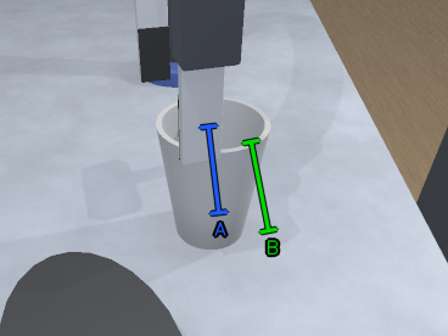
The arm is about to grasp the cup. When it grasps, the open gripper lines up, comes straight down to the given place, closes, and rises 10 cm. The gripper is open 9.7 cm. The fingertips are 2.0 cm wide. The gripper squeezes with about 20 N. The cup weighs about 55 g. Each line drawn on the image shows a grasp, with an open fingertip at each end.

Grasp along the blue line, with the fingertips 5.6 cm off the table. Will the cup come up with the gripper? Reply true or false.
true
